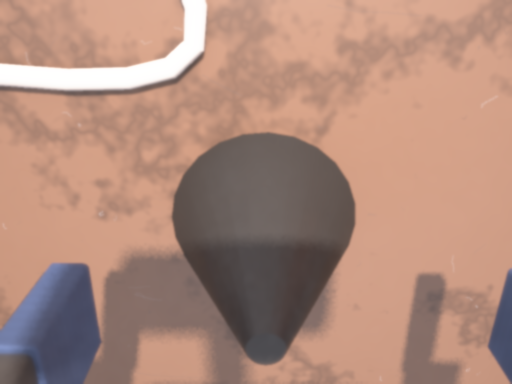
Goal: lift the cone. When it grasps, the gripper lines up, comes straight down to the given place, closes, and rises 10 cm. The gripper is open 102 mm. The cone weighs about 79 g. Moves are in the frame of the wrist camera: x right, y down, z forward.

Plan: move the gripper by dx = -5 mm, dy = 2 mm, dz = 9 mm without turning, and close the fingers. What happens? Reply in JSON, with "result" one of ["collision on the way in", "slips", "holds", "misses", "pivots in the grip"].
{"result": "holds"}
